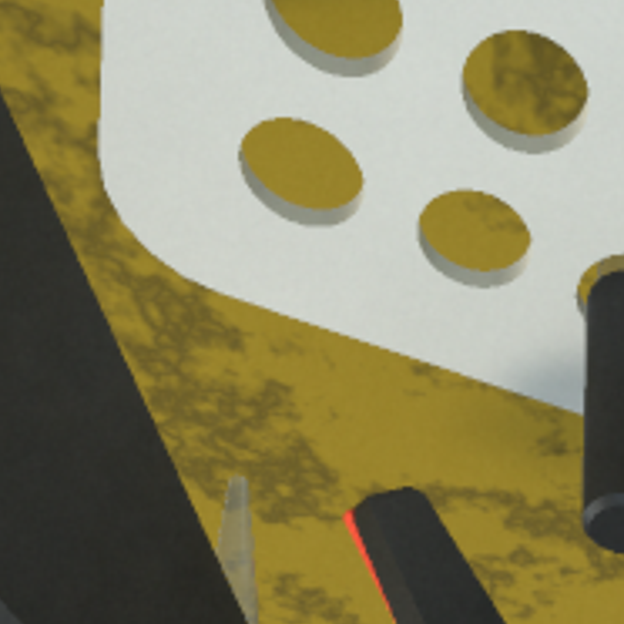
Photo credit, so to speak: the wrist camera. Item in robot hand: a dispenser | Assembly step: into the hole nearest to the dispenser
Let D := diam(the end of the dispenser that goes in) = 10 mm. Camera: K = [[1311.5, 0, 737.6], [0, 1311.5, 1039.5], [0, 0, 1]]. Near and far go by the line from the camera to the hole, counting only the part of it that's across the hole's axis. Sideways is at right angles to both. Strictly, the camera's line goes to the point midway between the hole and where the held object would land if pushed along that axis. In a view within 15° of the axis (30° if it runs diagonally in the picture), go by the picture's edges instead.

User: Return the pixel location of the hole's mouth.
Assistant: [302, 174]
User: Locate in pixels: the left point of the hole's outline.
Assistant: [238, 153]
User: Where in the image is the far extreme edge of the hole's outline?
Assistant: [296, 223]
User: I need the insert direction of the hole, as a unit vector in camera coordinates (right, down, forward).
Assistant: [-0.01, -0.96, 0.28]
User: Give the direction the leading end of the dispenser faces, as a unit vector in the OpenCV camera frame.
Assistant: [-0.07, -0.96, 0.29]
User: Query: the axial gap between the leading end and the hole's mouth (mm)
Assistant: 48.5
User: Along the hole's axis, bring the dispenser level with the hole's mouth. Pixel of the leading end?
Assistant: [276, 146]
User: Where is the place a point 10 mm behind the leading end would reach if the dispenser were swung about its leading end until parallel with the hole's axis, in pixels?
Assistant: [230, 558]
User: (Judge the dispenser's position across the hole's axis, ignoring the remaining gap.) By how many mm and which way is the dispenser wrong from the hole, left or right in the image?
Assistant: 3.2 mm left
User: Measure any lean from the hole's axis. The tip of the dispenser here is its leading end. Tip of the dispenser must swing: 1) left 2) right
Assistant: 2
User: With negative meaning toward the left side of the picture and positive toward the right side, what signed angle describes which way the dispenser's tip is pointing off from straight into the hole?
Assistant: -3°
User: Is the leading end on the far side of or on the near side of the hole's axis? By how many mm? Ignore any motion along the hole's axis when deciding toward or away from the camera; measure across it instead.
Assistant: 2.7 mm to the near side
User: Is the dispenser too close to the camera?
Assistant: Yes.
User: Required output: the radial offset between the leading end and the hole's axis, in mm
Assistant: 4.2
